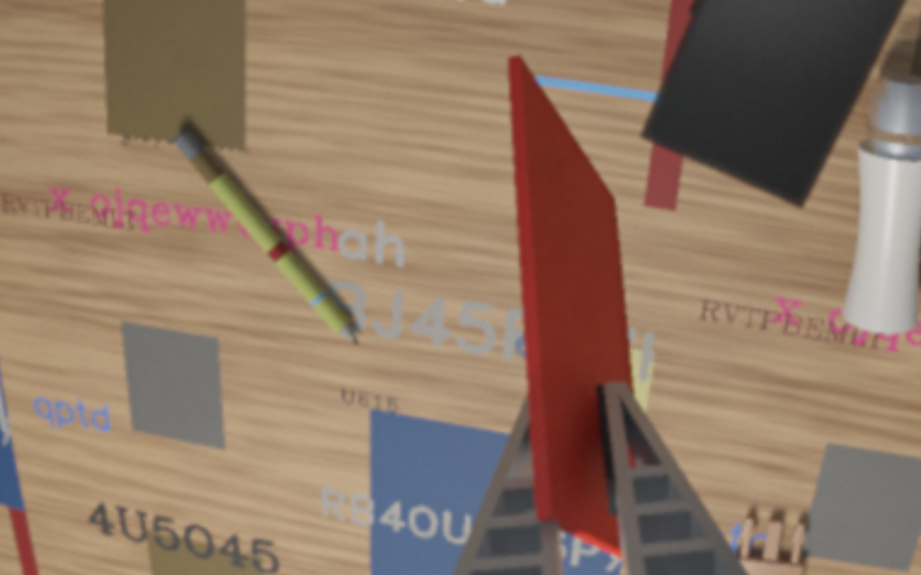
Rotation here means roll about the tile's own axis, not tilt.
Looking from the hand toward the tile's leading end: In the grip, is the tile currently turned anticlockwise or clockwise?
anticlockwise
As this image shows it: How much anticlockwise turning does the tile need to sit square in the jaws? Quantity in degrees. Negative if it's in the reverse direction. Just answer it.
-16
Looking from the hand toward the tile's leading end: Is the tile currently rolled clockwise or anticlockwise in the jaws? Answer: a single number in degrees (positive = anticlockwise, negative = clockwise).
16
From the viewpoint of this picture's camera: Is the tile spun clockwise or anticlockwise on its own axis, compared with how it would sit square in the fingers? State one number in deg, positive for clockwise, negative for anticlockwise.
-16
